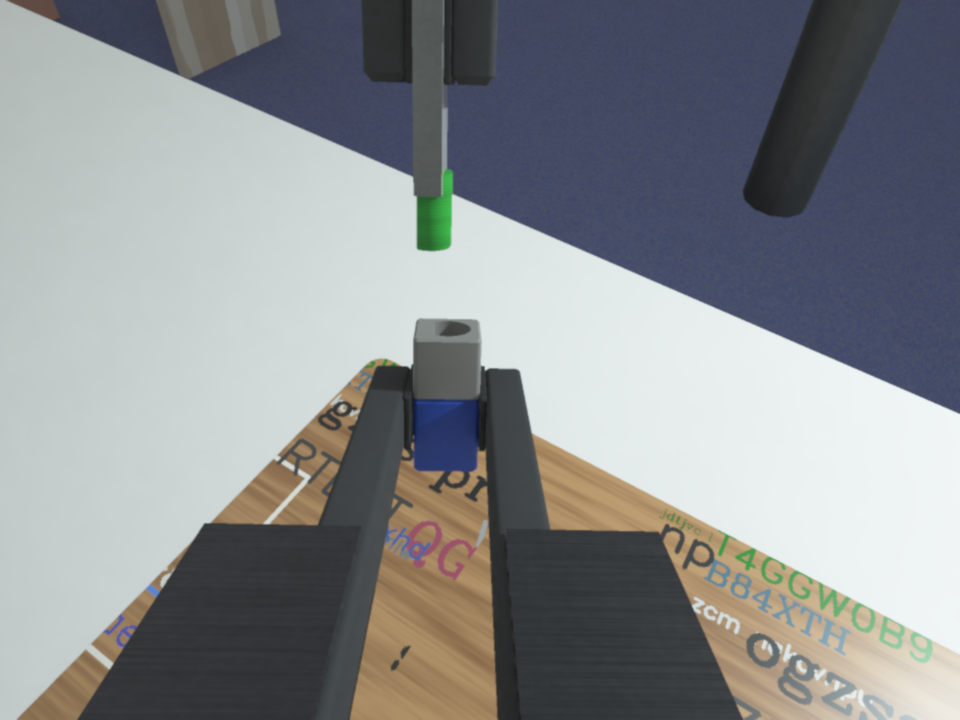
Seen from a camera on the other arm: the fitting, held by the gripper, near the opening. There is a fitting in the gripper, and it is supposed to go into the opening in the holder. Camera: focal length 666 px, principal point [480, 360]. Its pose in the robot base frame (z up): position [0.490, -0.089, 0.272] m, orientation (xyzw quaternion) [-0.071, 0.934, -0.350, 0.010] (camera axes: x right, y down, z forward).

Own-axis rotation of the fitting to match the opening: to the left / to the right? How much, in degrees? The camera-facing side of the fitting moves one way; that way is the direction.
4° right
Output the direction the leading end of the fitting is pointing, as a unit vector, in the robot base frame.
[-0.05, 0.40, -0.92]
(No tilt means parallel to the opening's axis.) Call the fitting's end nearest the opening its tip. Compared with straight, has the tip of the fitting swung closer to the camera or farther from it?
farther
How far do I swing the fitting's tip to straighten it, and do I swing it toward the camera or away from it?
4°, toward the camera
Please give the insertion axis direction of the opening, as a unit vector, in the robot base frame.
[-0.06, 0.45, -0.89]
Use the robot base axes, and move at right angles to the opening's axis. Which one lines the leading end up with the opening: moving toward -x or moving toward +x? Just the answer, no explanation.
-x
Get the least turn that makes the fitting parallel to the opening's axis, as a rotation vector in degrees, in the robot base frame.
[4, 0, 0]
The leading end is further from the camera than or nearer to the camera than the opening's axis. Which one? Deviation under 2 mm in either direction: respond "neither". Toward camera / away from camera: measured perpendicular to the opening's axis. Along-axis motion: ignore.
further
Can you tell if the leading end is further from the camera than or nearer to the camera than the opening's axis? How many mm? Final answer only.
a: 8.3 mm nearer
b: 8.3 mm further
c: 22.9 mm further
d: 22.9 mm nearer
b
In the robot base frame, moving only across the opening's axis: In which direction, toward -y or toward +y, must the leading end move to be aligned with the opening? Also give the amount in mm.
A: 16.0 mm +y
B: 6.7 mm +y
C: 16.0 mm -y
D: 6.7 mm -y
B
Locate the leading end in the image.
[430, 245]
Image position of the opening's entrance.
[447, 328]
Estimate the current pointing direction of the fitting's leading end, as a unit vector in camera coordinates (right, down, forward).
[-0.03, 0.90, 0.43]
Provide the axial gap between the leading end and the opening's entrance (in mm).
11.6
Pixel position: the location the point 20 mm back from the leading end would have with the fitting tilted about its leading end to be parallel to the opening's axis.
[431, 118]
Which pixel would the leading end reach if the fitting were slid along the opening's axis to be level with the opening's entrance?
[430, 312]
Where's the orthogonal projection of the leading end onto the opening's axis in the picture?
[448, 257]
